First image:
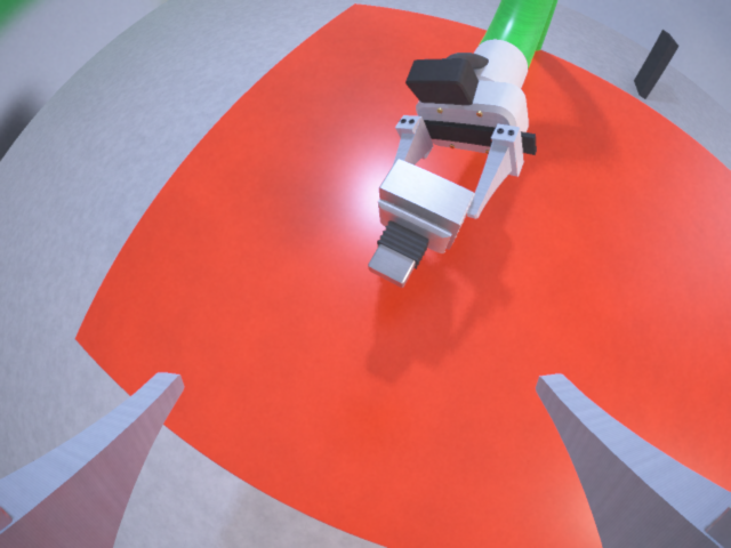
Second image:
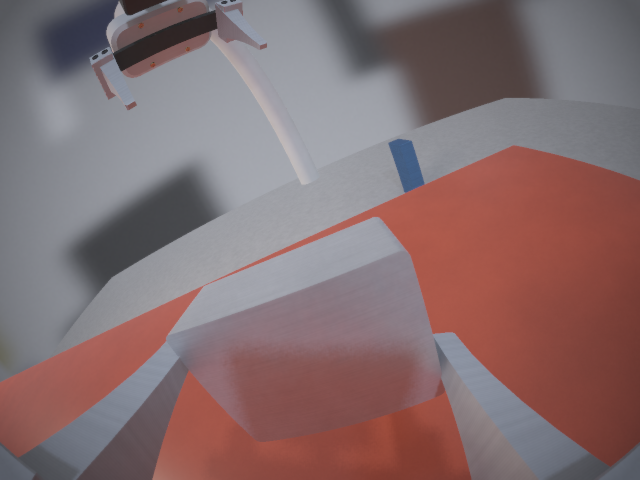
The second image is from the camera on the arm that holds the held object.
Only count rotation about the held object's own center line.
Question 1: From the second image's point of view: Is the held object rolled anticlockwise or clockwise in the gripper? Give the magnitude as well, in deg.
anticlockwise, 23°

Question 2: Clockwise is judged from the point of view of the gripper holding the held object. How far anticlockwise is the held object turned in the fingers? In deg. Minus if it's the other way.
+23

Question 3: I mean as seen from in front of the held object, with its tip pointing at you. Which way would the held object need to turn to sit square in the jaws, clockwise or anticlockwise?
anticlockwise
